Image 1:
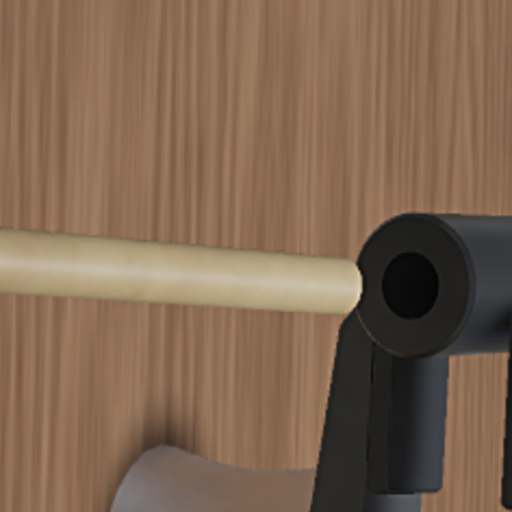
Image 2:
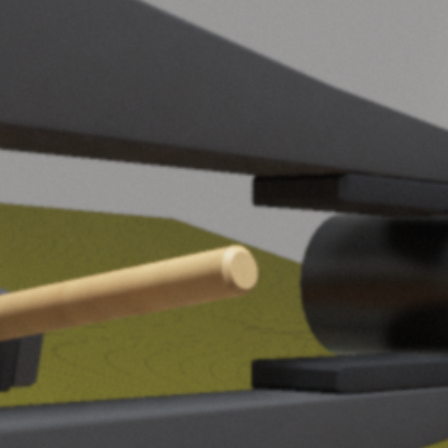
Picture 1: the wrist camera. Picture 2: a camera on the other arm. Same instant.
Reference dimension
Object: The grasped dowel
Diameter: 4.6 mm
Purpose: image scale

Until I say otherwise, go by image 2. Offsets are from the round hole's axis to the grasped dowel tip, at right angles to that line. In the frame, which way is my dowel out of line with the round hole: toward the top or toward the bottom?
top
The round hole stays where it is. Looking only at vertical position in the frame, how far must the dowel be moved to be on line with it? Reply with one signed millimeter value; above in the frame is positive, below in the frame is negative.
-1.2 mm
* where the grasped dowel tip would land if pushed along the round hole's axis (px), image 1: (421,285)
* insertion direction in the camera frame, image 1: [0.70, -0.02, 0.72]
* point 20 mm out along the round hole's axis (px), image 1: (264,287)
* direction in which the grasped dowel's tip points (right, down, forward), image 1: [0.80, 0.04, 0.60]
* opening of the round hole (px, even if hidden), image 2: (340,284)
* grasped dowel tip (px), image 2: (244,269)
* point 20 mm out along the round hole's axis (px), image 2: (169,281)
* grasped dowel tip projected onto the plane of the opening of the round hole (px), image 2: (341,270)
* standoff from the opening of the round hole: 11.0 mm
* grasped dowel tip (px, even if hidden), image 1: (345,286)
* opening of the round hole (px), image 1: (410,285)
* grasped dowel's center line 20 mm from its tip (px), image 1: (153,272)
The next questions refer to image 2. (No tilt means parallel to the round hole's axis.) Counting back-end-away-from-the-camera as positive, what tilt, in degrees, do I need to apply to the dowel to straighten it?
-3.3 degrees
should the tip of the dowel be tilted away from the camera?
yes
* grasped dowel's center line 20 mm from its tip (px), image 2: (95,299)
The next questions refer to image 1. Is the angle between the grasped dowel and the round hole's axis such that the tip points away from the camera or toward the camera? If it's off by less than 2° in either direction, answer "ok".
toward
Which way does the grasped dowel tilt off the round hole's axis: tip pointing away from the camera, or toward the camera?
toward
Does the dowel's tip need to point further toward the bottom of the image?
No
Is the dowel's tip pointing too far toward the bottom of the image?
Yes
